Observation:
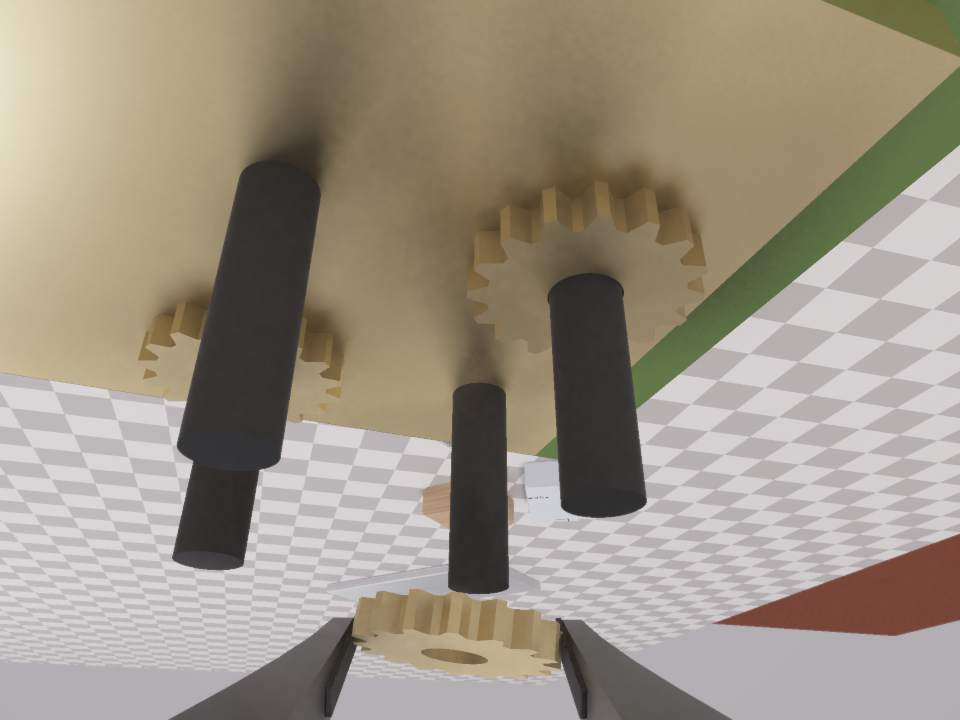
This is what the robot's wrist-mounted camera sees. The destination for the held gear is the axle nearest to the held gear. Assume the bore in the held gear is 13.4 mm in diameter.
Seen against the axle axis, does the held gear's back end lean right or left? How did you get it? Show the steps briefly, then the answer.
Leading end at (459, 619)
10 mm back along its center line: (452, 672)
If it were straight, that would be at (458, 673)
The difference has a component of 5.9 px left
At about 5.13 px/mm, that's 5.9 / 5.13 = 1.2 mm
Its back end leans asin(1.2 / 10) = 7° that way, so its leading end points right
Final answer: Left
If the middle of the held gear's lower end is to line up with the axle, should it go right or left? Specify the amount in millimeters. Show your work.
Leading end at (459, 619), axle at (478, 586)
Gap along the axis ≈ 6.9 mm
Pushed straight on, it lands at (459, 585)
Its miss has a component of 18.7 px left
Scale that way ≈ 4.81 px/mm
Offset = 18.7 / 4.81 = 3.9 mm
Final answer: 3.9 mm right
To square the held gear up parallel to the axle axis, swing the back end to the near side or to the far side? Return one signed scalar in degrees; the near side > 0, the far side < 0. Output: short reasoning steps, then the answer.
Leading end at (459, 619)
10 mm back along its center line: (452, 672)
If it were straight, that would be at (458, 673)
The difference has a component of 0.2 px to the near side
At about 0.75 px/mm, that's 0.2 / 0.75 = 0.3 mm
Its back end leans asin(0.3 / 10) = 2° that way, so its leading end points to the far side
Final answer: -2
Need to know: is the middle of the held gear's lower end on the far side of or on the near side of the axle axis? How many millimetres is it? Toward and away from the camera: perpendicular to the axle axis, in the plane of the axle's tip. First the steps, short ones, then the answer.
Leading end at (459, 619), axle at (478, 586)
Gap along the axis ≈ 6.9 mm
Pushed straight on, it lands at (459, 585)
Its miss has a component of 1.6 px to the near side
Scale that way ≈ 1.19 px/mm
Offset = 1.6 / 1.19 = 1.3 mm
Final answer: 1.3 mm to the near side
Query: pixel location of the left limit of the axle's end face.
(447, 586)
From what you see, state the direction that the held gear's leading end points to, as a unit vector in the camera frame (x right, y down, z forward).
[0.12, -0.84, 0.53]
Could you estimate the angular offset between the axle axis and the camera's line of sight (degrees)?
76
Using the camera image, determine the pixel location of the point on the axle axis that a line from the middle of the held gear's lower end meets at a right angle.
(478, 621)
